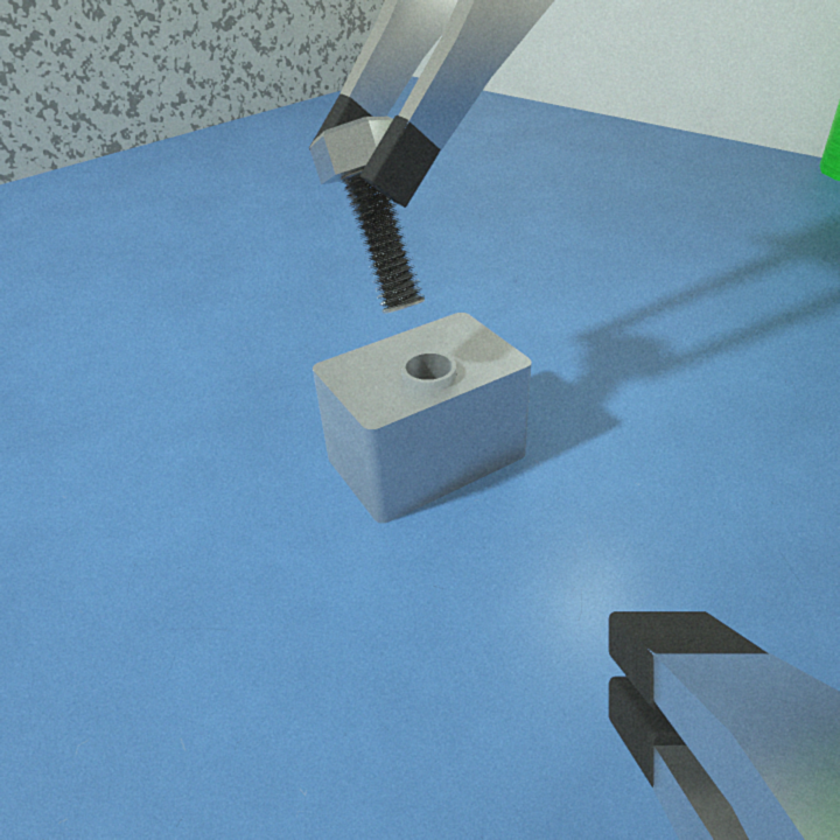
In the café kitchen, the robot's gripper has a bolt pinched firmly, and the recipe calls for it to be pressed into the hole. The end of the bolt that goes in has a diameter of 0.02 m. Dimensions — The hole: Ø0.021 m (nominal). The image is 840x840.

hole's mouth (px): [428, 366]
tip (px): [404, 306]
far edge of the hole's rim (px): [427, 353]
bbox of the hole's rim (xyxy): [405, 353, 452, 379]
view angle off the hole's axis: 56 degrees
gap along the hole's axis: 29.9 mm
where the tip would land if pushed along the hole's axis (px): [408, 365]
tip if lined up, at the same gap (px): [426, 307]

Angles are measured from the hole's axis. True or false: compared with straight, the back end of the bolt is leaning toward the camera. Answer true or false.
false

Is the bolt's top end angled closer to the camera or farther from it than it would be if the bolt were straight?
It's angled farther from the camera.

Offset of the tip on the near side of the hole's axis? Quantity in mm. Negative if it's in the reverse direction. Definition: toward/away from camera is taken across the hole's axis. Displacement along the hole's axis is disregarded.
-1.7

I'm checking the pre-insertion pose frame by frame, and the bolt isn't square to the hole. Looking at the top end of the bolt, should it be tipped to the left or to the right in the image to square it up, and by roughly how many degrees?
To the right, about 13°

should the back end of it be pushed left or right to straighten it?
right
